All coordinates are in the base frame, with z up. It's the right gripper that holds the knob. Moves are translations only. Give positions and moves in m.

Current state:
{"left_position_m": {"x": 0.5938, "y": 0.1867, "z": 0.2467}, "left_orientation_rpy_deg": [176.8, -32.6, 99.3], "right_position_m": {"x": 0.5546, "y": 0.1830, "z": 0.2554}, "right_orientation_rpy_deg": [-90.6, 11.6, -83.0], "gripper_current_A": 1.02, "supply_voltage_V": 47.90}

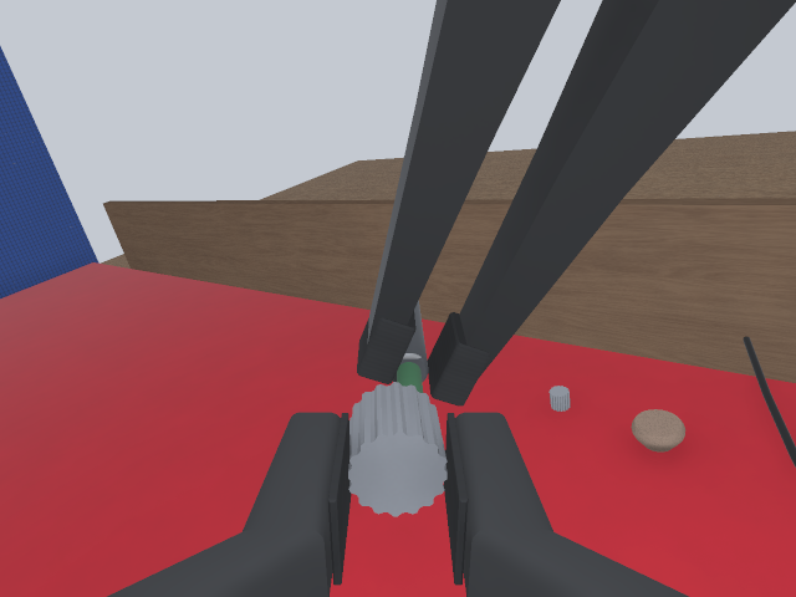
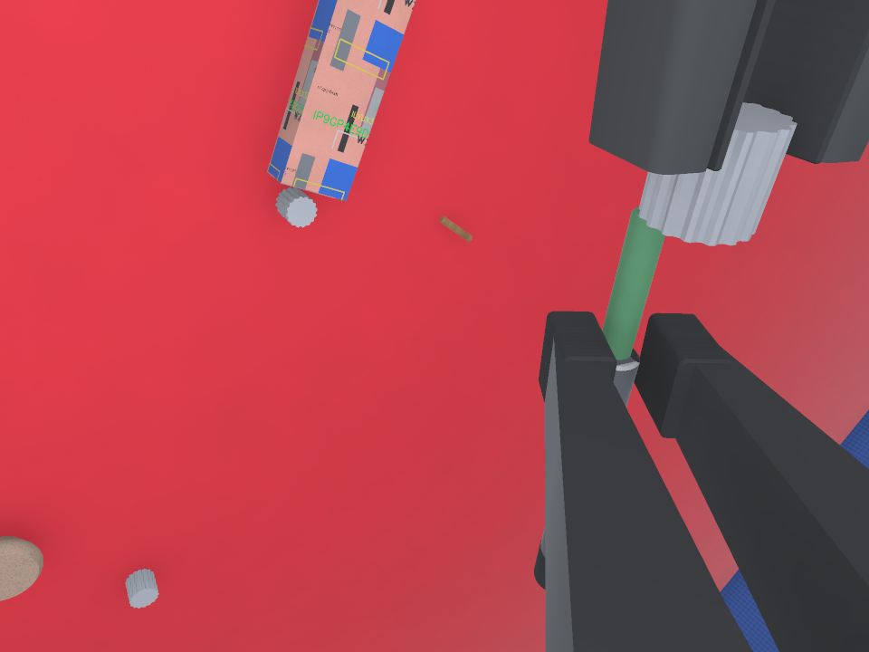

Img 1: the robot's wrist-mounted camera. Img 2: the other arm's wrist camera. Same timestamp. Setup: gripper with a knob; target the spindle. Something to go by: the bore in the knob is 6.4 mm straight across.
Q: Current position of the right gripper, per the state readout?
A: {"x": 0.5546, "y": 0.1830, "z": 0.2554}
